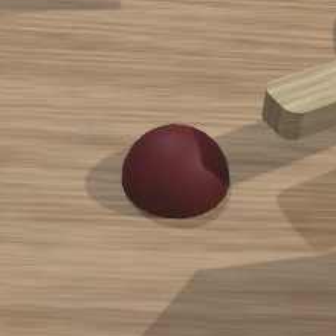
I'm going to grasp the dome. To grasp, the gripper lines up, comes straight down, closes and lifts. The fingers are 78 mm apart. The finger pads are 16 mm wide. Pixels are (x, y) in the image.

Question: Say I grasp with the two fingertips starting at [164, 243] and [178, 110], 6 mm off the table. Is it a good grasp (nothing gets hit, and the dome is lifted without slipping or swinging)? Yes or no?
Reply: Yes
